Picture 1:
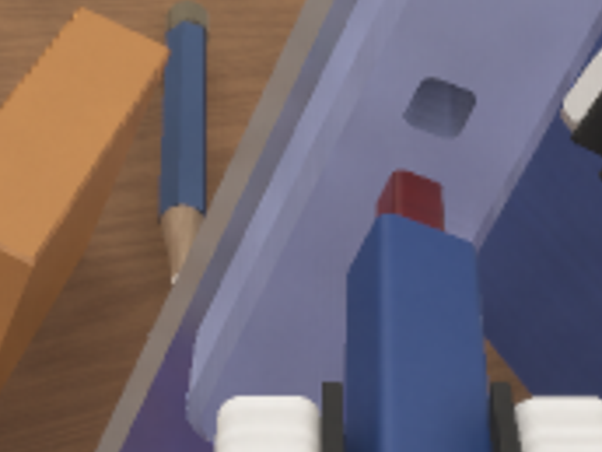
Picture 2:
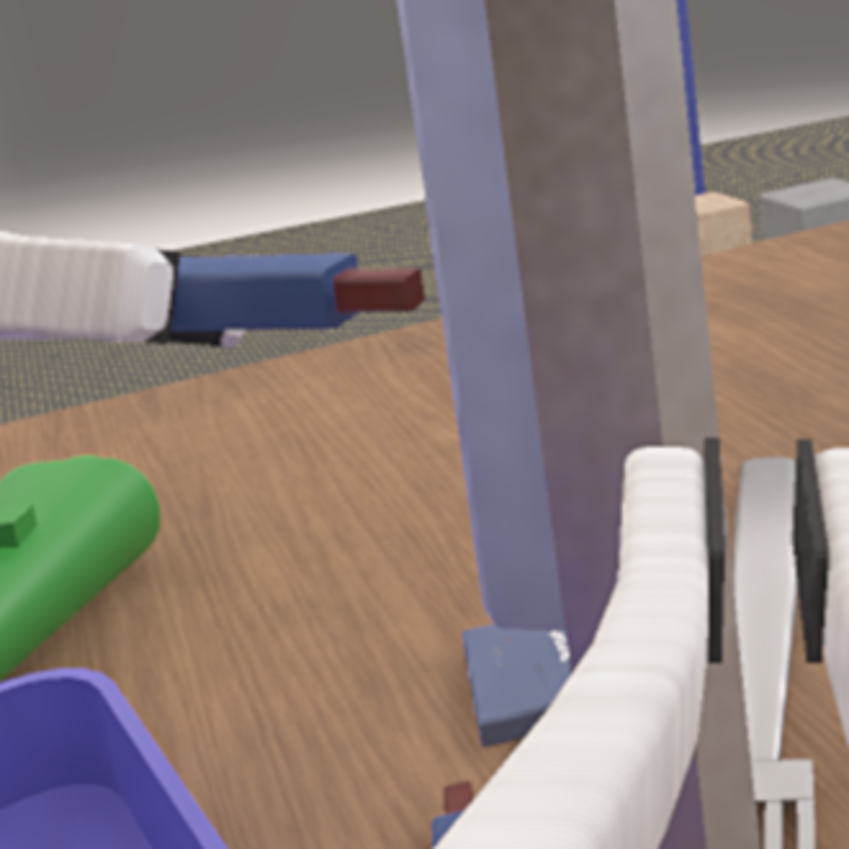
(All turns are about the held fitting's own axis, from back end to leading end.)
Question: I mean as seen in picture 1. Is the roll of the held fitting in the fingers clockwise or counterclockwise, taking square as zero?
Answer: Clockwise
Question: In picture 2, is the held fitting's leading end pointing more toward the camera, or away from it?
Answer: Toward
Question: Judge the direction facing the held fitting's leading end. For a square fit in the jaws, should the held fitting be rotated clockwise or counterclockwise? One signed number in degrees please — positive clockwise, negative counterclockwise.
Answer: 22
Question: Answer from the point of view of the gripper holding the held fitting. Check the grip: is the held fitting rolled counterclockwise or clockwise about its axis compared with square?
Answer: Clockwise
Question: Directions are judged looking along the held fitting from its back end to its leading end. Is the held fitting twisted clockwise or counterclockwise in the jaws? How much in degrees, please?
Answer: Clockwise, 22 deg
